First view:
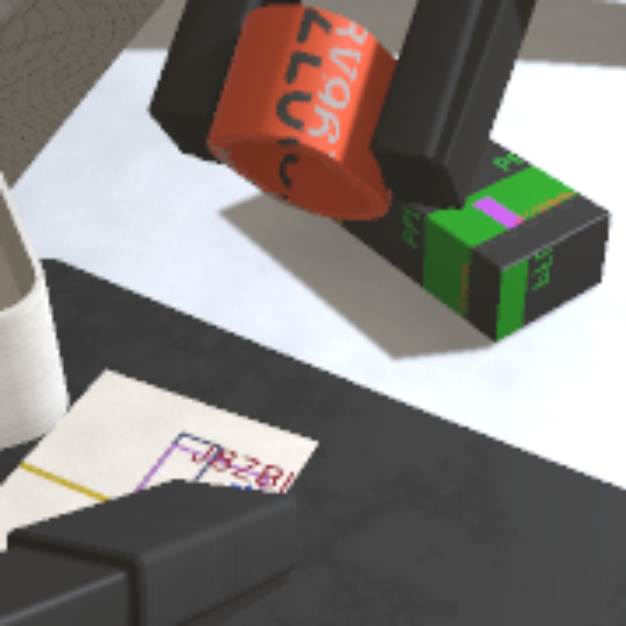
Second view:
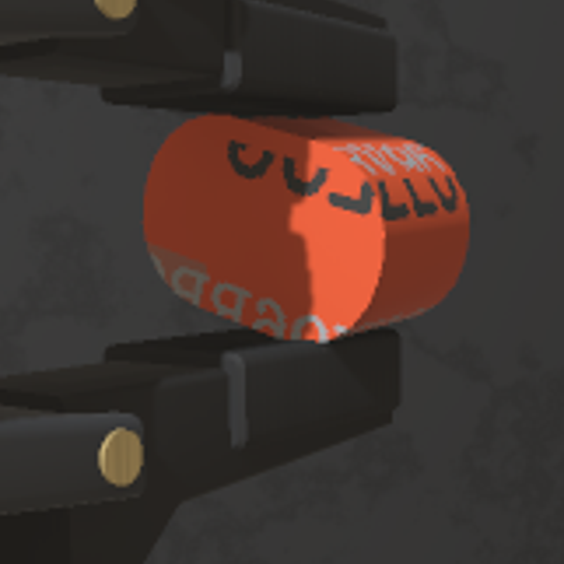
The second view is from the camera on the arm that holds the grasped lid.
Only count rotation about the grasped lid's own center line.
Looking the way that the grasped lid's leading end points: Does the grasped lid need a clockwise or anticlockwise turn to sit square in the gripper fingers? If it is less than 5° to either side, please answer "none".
anticlockwise
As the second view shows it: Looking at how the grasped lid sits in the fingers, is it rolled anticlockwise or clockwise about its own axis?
clockwise
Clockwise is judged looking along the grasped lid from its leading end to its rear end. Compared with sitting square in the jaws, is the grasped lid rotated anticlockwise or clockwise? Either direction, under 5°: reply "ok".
anticlockwise
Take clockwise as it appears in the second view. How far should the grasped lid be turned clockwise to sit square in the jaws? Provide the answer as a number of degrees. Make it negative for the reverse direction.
-16
